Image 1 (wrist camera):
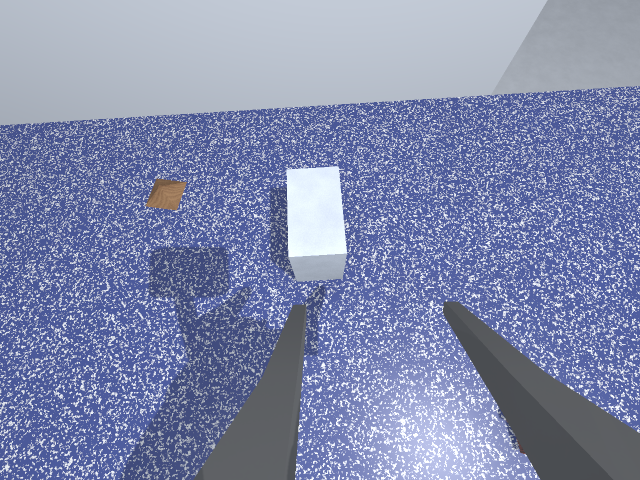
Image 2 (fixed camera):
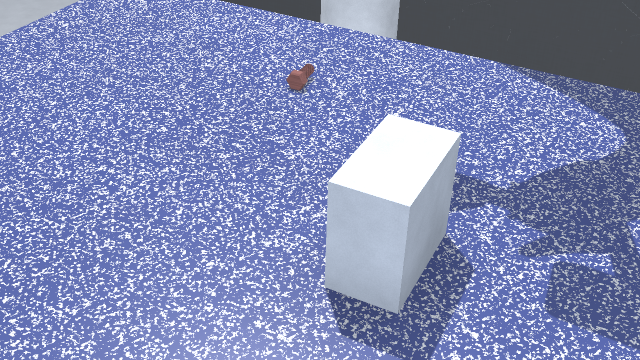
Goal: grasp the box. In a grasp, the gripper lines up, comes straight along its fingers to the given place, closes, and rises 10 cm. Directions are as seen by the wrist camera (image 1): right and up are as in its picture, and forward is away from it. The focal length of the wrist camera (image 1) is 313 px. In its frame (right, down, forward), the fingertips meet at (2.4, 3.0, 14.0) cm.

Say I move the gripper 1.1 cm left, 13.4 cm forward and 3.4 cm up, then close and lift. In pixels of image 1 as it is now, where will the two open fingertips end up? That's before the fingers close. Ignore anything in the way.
(300, 237) and (370, 235)

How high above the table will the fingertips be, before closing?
6.0 cm

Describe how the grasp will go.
A finger hits the box on the way in.

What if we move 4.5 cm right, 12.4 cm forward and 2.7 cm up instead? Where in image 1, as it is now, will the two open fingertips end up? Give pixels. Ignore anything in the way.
(365, 245) and (438, 243)

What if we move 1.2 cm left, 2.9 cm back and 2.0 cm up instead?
(268, 271) and (440, 267)

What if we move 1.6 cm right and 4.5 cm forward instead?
(336, 292) and (439, 290)

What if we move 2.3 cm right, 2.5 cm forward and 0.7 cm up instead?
(351, 285) and (467, 282)
